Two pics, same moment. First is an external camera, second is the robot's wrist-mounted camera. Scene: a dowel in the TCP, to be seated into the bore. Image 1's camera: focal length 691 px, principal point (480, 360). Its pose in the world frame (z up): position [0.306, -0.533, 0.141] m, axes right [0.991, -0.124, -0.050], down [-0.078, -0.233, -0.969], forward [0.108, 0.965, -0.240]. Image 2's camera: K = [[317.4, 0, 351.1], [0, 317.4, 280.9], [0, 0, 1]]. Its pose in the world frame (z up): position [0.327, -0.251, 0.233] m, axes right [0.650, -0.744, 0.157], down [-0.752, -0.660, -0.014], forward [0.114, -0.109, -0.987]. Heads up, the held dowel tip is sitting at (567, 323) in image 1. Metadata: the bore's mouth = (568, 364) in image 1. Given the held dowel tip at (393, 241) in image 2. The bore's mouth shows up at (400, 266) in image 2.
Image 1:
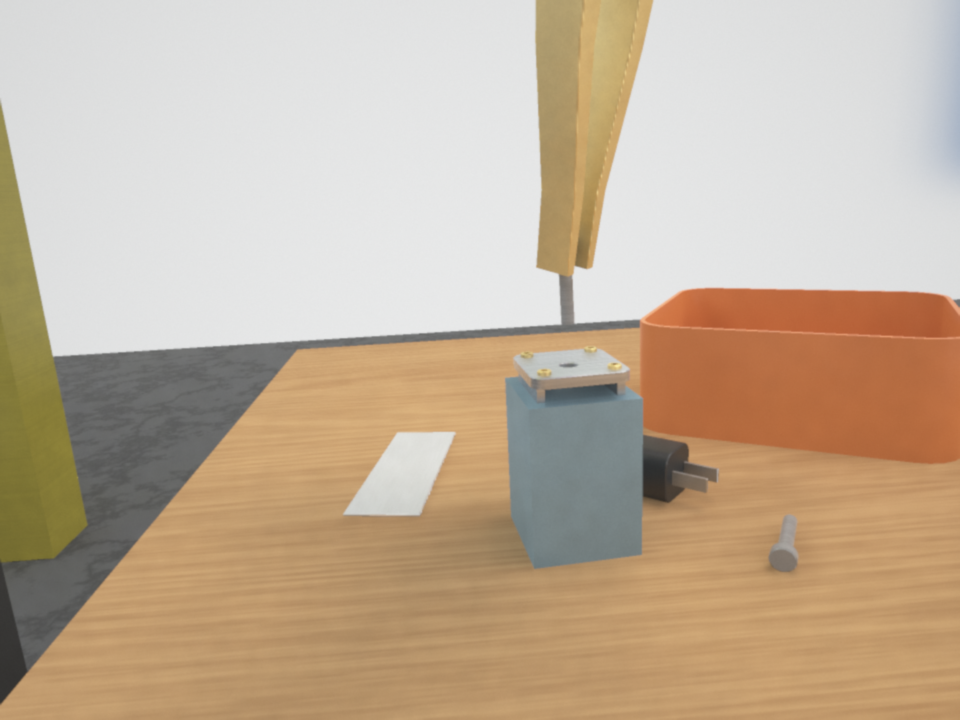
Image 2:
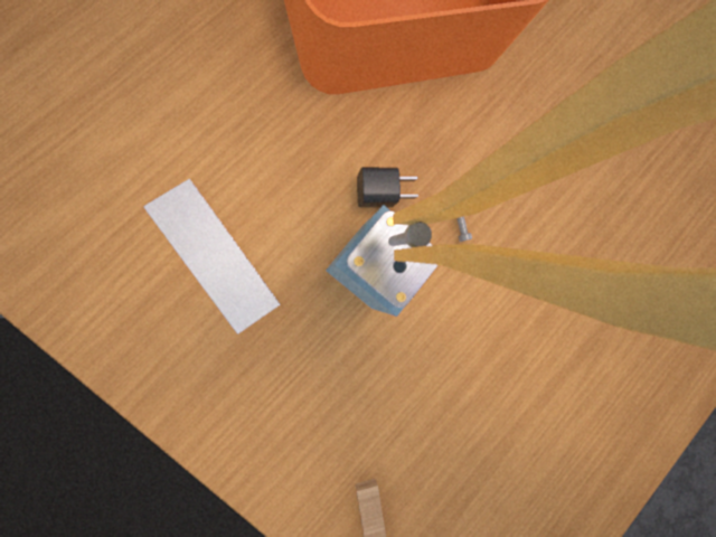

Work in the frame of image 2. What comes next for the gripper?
Swing the dowel's rear end 4 deg up in the image, pivoting on its tip. Move the dowel 12.8 mm down in the image and 3.7 mm away from the camera. Then guide it straight in.
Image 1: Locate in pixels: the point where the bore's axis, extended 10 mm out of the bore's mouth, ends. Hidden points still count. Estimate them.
(568, 339)
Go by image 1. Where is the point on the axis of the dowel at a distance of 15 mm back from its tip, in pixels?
(566, 285)
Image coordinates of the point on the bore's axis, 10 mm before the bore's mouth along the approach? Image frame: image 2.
(406, 264)
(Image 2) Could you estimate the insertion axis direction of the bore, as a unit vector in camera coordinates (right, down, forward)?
[-0.16, 0.01, 0.99]
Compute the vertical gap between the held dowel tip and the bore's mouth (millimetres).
13.7 mm
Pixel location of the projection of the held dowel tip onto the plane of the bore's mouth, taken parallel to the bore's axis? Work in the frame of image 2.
(385, 244)
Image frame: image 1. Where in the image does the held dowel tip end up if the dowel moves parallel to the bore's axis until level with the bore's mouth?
(568, 356)
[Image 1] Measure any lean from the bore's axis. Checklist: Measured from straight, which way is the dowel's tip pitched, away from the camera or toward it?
The tip is pitched 4° away from the camera.
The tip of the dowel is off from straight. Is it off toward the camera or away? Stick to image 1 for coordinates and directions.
away
